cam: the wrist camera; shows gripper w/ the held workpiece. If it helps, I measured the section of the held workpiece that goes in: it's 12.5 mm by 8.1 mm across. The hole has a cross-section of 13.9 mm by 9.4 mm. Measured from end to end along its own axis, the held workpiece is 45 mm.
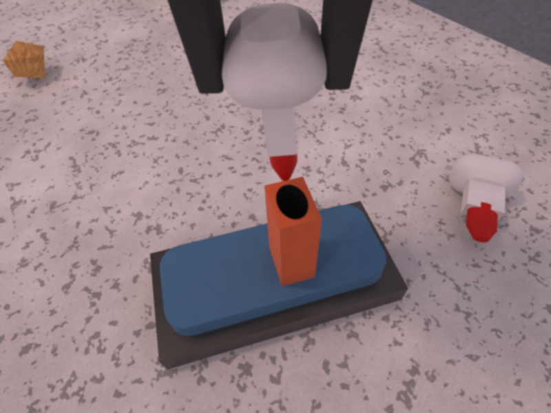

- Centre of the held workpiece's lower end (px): (285, 173)
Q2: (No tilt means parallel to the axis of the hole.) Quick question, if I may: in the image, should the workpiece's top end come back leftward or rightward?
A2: It should come back 3° rightward.
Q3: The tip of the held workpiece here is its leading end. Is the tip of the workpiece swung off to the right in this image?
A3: Yes.
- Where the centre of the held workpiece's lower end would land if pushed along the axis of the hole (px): (285, 186)
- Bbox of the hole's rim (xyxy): [275, 184, 308, 219]
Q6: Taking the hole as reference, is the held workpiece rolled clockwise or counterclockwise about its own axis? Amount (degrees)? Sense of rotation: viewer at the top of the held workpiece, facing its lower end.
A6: Clockwise, 14 deg
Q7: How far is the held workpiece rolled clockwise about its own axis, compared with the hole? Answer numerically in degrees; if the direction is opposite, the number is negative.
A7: 14
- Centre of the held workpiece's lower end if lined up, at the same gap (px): (292, 188)
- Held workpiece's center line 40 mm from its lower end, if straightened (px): (283, 46)
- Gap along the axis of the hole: 5.9 mm
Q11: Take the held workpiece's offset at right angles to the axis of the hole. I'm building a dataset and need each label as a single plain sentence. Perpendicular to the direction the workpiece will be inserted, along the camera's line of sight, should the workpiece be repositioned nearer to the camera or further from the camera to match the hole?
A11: It should be repositioned nearer to the camera.
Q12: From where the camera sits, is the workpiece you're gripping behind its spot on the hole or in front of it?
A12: Behind
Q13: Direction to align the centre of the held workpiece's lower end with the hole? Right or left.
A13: Right
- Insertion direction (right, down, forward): [0.03, 0.61, 0.79]
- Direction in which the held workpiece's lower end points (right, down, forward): [0.09, 0.62, 0.78]
